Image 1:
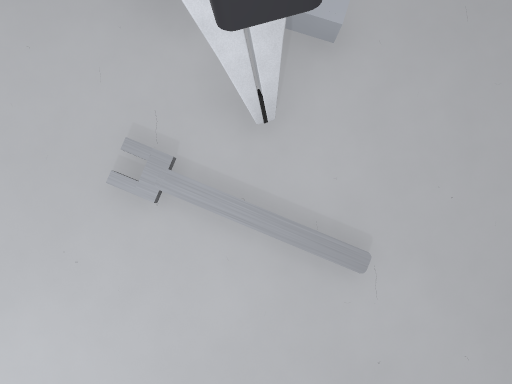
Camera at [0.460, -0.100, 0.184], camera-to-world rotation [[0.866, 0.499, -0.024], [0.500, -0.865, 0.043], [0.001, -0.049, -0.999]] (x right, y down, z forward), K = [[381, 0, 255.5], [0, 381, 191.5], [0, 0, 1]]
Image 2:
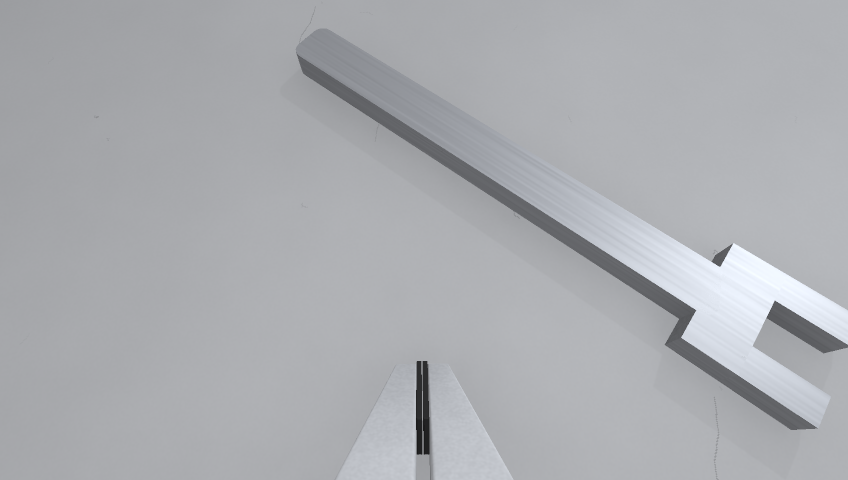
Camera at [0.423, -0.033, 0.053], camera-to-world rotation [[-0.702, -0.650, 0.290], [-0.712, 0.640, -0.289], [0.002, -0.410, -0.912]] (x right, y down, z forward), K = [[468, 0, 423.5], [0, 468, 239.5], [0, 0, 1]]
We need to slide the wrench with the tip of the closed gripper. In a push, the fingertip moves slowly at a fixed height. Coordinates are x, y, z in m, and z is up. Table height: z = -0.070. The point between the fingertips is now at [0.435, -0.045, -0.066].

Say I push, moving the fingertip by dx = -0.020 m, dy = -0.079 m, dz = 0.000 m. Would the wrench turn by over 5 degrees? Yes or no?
Yes
